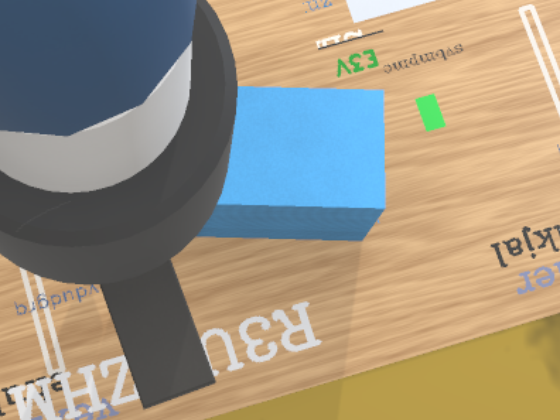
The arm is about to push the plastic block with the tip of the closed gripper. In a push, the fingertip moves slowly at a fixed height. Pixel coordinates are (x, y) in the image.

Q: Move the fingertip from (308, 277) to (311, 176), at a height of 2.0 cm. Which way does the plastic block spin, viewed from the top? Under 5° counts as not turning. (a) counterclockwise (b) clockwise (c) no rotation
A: a
